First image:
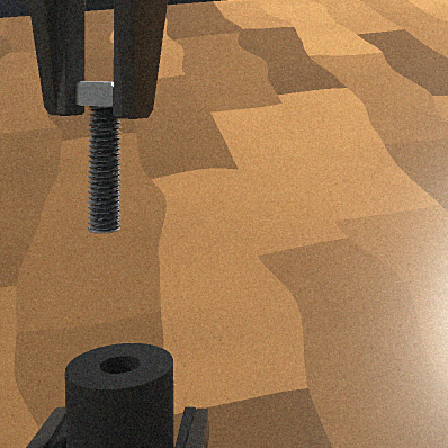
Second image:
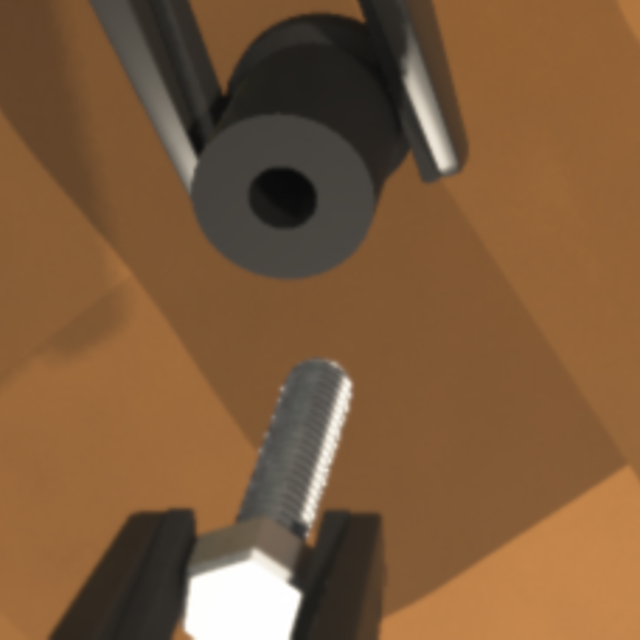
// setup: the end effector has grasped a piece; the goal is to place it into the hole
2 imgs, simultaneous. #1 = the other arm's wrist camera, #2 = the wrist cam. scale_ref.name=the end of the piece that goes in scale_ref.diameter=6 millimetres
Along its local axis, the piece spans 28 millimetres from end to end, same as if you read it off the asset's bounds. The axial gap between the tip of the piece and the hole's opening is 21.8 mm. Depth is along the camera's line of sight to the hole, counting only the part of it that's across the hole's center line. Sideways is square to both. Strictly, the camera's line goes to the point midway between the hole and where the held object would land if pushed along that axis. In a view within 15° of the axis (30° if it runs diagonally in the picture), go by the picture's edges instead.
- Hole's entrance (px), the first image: (120, 364)
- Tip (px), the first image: (104, 230)
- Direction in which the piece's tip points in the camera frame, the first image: [-0.02, 1.00, 0.06]
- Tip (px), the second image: (319, 384)
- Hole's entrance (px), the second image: (282, 198)
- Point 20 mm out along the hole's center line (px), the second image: (233, 308)
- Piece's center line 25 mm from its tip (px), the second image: (252, 587)
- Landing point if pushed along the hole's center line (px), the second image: (362, 257)
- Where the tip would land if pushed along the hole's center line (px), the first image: (106, 343)
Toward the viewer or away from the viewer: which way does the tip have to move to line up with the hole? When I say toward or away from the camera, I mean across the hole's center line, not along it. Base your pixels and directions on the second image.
Toward
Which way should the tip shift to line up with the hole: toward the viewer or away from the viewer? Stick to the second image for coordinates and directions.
Toward
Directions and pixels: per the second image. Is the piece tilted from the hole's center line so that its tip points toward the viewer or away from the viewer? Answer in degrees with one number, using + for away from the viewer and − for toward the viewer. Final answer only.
-1
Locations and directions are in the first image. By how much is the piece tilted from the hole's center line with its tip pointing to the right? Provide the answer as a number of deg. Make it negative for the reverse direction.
-1
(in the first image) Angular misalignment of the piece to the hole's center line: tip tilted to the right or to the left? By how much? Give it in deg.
Left, 1°
